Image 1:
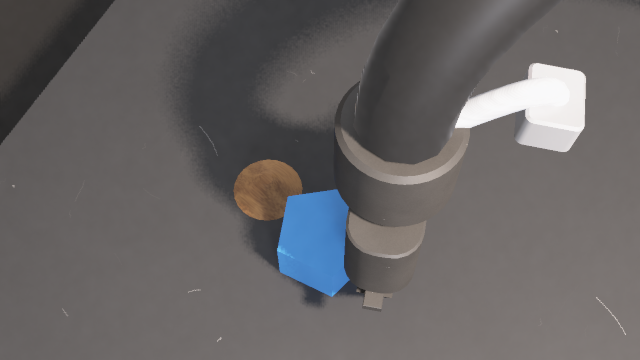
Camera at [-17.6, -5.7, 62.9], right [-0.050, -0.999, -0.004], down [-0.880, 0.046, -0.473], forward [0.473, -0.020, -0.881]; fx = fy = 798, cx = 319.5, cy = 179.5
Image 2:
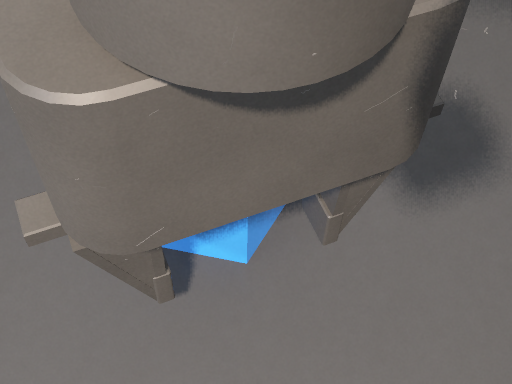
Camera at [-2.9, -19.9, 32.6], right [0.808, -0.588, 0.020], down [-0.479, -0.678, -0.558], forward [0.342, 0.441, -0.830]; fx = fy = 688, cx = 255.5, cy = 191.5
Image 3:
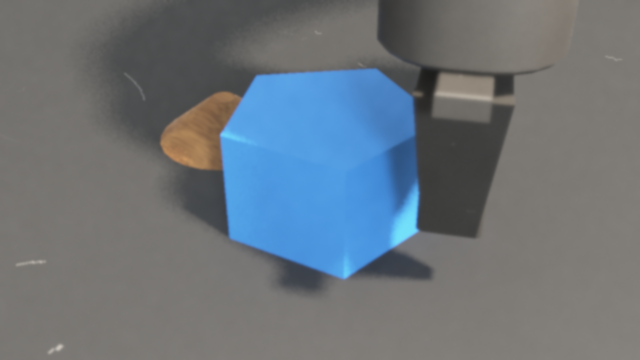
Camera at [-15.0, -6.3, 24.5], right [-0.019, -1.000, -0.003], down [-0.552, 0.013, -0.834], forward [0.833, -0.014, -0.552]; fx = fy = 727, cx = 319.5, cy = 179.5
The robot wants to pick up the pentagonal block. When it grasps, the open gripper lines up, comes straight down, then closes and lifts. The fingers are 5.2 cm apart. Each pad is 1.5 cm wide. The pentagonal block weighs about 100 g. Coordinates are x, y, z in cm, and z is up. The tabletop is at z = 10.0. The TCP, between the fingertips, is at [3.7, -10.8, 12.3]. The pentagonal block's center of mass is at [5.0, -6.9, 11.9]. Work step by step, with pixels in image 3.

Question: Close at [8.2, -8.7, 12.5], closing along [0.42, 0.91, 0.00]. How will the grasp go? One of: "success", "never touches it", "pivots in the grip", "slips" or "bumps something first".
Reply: Open fingertips: [310, 88] and [447, 115]
Their height above the table: 2.5 cm
Way in: clear.
The fingers overlap it by 1.4 cm from their tips.
They meet a corner or a slope.
That's too steep for friction to hold.
Answer: slips
